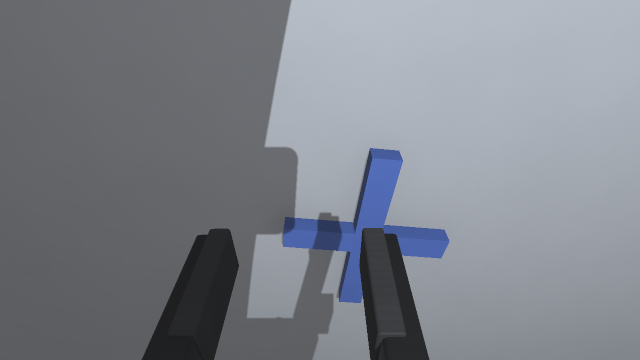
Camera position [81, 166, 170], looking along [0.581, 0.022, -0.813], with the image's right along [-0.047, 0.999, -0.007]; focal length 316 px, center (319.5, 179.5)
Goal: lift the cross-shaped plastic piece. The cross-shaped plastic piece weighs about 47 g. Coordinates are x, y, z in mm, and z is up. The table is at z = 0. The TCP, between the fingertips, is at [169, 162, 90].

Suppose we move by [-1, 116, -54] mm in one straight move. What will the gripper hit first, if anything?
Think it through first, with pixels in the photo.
Path of the gripper's tip: [297, 247] to [531, 176]
Height above the table: 90 mm to 36 mm
Nothing is in the way.
Answer: Nothing
